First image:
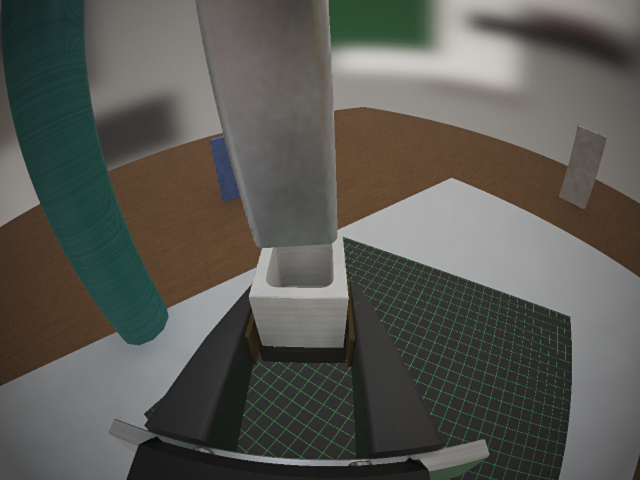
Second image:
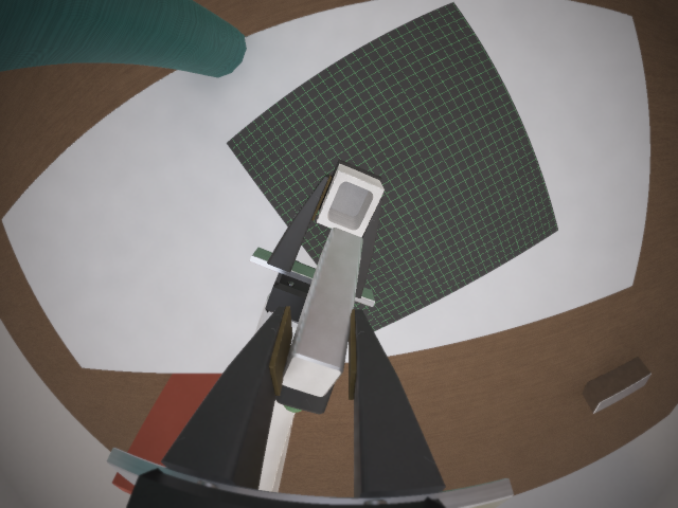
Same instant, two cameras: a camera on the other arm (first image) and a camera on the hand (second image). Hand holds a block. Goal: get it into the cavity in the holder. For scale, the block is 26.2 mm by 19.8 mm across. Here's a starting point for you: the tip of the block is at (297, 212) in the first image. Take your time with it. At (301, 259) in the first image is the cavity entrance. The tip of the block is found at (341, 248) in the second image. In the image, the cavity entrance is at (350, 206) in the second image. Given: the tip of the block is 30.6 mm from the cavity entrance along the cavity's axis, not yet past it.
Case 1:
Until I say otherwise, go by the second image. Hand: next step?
Swing the block's back end 7 degrees to the right and 8 degrees toward the viewer, pivoting on its leading end. Shift the block 0.54 cm to the right and 1.70 cm toward the viewer. Then push it straight in.
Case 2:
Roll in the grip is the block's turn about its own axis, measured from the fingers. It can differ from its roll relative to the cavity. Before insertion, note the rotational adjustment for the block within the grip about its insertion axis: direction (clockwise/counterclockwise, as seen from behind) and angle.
Counterclockwise, 19°
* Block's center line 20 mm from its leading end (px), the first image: (287, 144)
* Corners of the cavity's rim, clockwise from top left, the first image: (275, 236), (332, 236), (334, 287), (263, 287)
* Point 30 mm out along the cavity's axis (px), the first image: (297, 186)
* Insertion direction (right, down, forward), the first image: [0.00, 0.81, 0.58]
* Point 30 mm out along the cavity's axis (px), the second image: (350, 221)
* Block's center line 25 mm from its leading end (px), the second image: (334, 274)
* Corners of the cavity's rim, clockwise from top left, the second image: (342, 179), (375, 193), (357, 232), (325, 219)
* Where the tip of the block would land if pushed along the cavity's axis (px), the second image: (341, 229)
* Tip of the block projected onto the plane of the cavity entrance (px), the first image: (302, 293)
